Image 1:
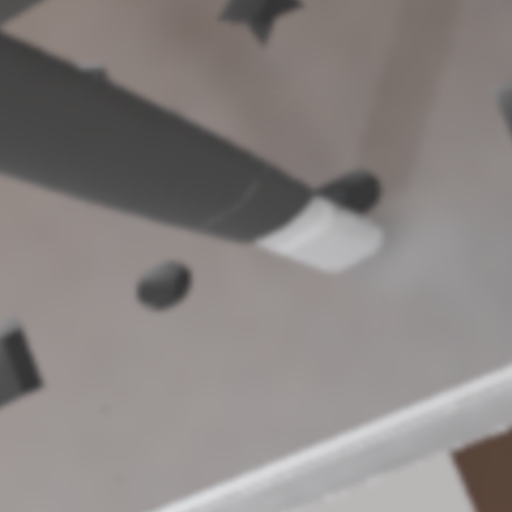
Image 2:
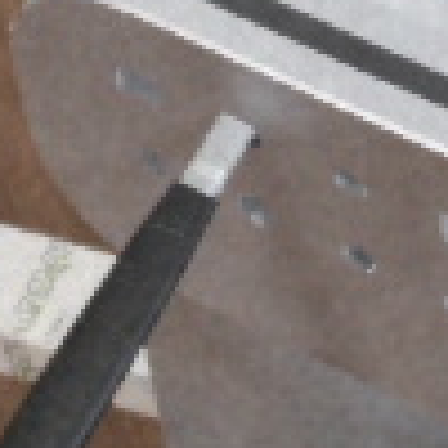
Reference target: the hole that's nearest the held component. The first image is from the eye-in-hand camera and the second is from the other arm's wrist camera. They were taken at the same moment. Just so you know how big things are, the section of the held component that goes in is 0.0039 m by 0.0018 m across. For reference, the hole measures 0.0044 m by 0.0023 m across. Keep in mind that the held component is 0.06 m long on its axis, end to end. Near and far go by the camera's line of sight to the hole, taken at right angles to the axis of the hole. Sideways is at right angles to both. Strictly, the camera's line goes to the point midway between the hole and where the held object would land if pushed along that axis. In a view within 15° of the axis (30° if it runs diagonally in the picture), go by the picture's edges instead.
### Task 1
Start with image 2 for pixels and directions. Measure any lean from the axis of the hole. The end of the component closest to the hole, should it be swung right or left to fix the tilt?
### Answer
It should be swung right.
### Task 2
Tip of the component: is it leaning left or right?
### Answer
Left.
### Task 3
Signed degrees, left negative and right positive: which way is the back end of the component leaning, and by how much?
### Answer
+7.5°
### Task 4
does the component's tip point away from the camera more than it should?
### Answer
no
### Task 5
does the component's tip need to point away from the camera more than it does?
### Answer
yes
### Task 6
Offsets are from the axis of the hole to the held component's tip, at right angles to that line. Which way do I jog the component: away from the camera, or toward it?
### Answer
away
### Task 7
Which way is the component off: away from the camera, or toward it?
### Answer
toward
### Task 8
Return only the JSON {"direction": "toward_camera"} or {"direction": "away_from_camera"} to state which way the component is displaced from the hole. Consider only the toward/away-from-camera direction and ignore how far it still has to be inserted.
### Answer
{"direction": "toward_camera"}
